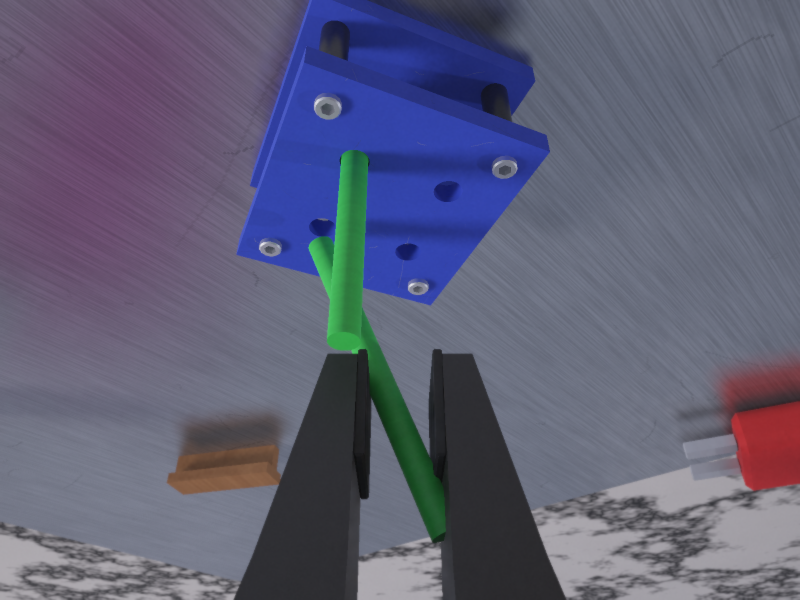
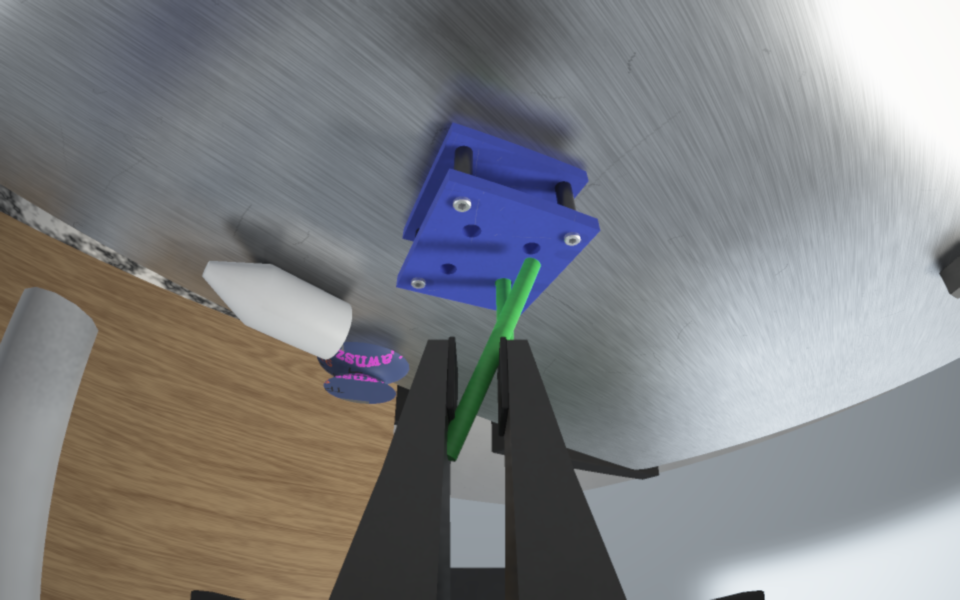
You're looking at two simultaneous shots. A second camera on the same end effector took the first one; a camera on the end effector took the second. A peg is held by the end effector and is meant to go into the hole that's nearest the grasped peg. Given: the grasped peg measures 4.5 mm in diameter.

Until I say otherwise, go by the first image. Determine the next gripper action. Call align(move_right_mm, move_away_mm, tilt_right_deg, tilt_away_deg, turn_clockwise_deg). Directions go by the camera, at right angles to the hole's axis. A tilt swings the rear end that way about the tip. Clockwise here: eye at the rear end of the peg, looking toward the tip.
align(0.0, 0.5, -22, 1, 0)
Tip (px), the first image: [320, 245]
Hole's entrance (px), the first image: [322, 227]
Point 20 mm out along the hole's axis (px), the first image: [314, 314]
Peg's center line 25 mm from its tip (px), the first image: [368, 356]
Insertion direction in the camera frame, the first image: [0.00, -0.80, 0.60]
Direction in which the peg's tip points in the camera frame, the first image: [-0.38, -0.76, 0.53]
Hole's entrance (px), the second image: [531, 248]
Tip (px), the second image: [532, 263]
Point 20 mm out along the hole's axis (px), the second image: [536, 311]
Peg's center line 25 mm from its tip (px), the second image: [499, 339]
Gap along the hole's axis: 4.8 mm
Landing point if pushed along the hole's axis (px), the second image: [531, 249]
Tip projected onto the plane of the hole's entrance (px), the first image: [322, 225]
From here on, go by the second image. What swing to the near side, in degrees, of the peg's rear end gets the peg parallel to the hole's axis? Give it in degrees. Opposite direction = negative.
-6
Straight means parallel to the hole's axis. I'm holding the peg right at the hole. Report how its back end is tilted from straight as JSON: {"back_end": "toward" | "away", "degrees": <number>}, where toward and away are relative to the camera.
{"back_end": "toward", "degrees": 6}
